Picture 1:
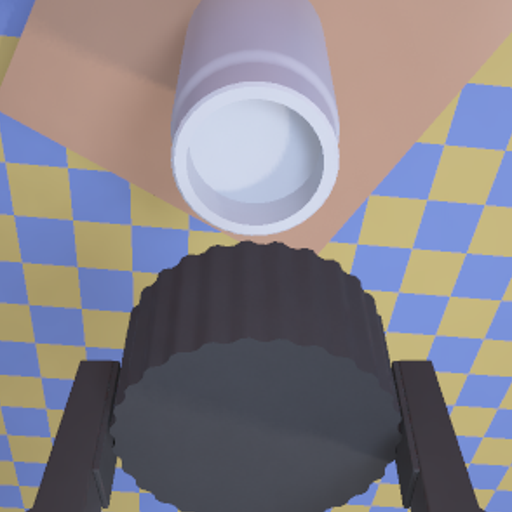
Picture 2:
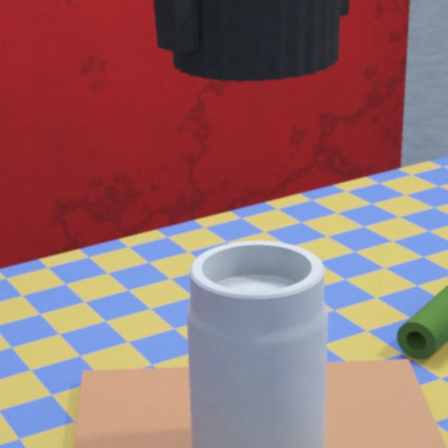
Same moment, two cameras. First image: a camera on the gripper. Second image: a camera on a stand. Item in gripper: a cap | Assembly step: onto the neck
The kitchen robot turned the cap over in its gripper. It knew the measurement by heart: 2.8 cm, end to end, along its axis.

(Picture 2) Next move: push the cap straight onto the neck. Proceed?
Yes. It's lined up and straight, so slide it straight on.
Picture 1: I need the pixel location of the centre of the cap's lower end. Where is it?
[255, 346]
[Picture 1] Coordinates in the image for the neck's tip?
[255, 166]
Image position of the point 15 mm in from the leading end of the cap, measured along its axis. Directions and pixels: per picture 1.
[255, 396]
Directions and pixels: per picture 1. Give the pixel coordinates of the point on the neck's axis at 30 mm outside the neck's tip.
[255, 223]
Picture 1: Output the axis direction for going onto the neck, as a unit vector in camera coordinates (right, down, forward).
[0.00, -0.72, 0.69]
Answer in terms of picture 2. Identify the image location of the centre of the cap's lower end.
[254, 59]
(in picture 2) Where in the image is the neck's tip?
[256, 266]
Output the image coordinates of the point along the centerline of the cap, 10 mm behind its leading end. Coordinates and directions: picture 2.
[254, 30]
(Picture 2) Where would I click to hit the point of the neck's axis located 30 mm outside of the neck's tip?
[255, 192]
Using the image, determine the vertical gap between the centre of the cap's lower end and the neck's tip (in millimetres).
79 mm
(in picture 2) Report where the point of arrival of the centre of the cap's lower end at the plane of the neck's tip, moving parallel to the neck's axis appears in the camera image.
[256, 266]
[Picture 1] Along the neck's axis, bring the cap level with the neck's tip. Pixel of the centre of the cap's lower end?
[255, 166]
